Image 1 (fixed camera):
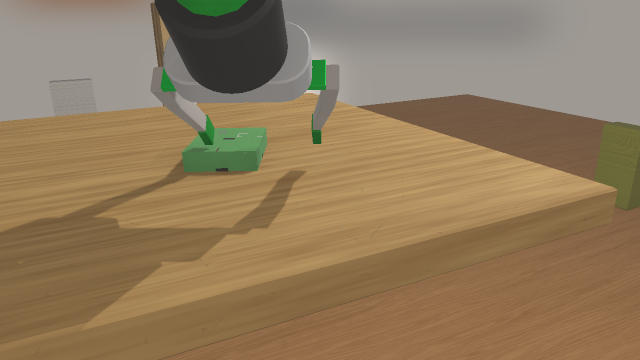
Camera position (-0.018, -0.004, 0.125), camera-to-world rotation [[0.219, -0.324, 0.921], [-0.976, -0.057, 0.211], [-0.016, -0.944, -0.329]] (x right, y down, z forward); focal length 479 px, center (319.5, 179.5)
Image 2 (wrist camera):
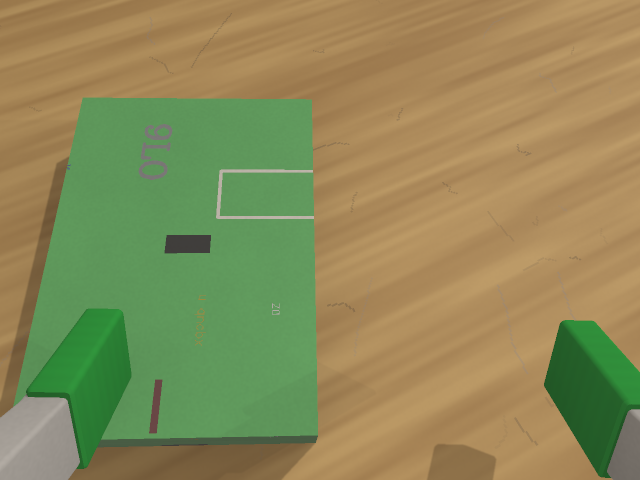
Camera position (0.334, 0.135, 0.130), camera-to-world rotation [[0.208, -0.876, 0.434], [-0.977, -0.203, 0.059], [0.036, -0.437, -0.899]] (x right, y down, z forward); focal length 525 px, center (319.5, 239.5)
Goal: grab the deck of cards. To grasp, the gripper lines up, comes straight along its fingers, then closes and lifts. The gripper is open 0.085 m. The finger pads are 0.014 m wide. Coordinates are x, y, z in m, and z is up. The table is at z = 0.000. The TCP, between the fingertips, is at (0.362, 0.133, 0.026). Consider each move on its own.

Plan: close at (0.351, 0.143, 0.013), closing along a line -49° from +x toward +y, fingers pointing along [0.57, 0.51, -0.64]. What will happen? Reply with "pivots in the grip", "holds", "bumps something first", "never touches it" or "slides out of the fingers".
slides out of the fingers

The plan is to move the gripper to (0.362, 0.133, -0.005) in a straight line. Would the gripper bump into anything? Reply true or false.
true

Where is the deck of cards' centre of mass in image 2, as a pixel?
(190, 257)

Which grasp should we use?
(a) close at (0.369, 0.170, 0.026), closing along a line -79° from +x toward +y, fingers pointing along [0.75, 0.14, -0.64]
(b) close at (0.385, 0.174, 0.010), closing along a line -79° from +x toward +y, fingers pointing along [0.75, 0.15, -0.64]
(b)

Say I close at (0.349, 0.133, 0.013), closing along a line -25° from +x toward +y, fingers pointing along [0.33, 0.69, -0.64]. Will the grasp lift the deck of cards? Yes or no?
No

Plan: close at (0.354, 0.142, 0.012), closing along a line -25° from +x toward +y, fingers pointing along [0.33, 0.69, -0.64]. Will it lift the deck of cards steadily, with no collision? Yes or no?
No

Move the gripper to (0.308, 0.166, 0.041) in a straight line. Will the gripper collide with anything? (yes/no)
no

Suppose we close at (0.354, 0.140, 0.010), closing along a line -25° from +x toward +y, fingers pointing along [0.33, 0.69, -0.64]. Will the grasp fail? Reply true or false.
true

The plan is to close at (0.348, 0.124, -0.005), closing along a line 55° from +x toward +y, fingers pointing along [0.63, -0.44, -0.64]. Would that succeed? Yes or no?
No

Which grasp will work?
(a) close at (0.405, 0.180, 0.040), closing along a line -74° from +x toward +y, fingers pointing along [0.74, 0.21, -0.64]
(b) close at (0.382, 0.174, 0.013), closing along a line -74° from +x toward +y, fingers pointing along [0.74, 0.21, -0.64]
(b)
